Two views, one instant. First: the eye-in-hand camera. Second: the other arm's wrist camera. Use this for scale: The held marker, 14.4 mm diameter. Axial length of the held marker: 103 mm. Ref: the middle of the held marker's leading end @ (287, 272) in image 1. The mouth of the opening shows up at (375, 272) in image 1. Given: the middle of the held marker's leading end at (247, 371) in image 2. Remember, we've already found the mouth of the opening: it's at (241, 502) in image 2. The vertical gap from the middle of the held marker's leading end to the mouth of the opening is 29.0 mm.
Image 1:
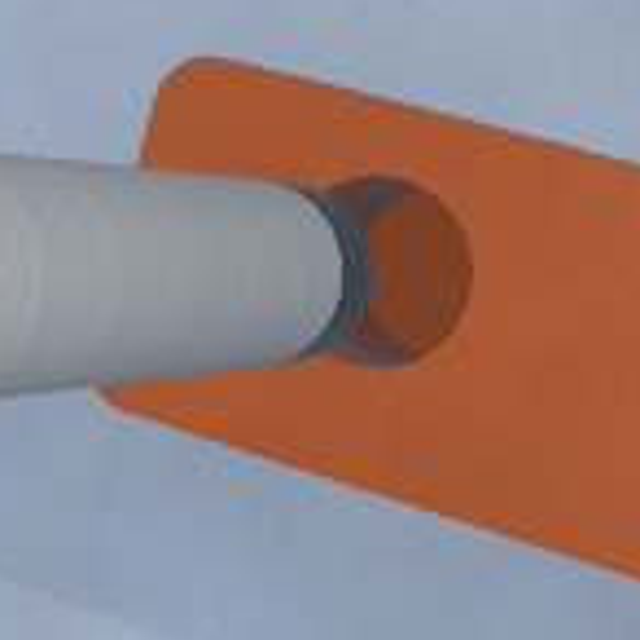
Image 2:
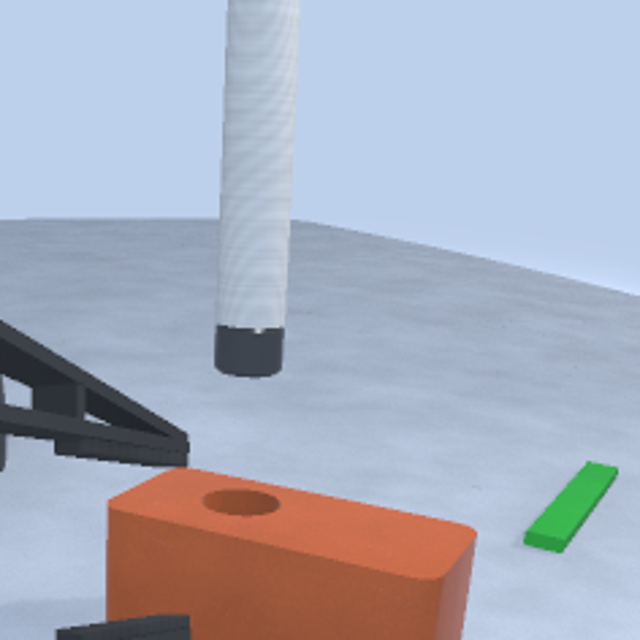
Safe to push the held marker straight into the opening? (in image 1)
Yes. It's lined up and straight, so push it straight in.
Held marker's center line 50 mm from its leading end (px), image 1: (70, 274)
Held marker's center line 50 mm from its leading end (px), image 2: (258, 130)
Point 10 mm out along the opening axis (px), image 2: (243, 458)
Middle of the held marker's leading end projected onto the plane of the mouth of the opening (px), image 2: (241, 502)
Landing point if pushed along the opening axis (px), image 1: (375, 272)
